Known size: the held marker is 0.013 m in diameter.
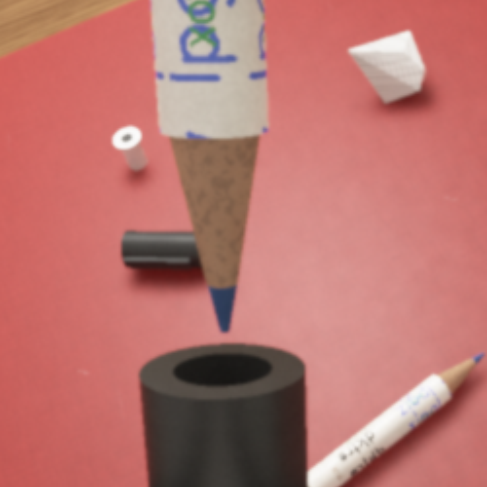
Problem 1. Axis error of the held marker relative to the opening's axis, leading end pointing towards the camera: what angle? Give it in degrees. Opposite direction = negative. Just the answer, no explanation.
0
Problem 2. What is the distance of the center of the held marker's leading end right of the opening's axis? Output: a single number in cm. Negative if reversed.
0.05
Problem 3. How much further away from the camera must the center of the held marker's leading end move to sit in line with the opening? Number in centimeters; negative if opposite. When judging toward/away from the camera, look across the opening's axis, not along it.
1.20
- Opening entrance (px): (222, 369)
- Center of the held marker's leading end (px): (224, 331)
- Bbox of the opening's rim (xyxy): [172, 353, 272, 386]
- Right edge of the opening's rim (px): (272, 366)
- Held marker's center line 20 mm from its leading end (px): (216, 174)
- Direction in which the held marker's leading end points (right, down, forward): [0.00, 0.93, 0.38]
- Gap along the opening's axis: 0.94 cm
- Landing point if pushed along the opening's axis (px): (228, 399)
